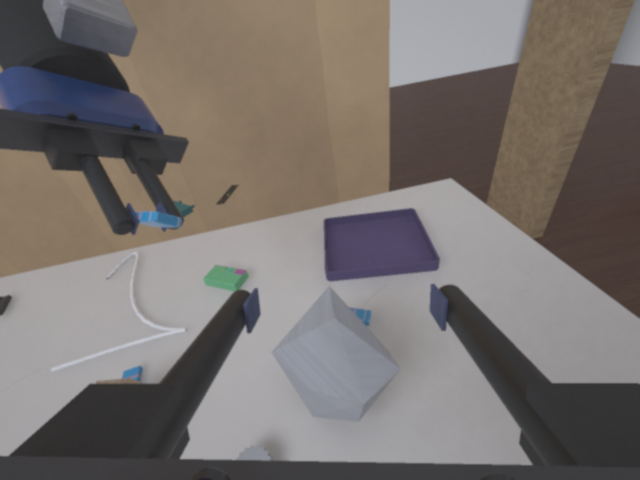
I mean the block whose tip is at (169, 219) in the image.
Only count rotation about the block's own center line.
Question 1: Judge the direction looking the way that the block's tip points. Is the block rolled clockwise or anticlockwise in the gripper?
Anticlockwise
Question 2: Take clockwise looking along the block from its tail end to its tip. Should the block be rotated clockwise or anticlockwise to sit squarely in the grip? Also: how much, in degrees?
Clockwise, 18°
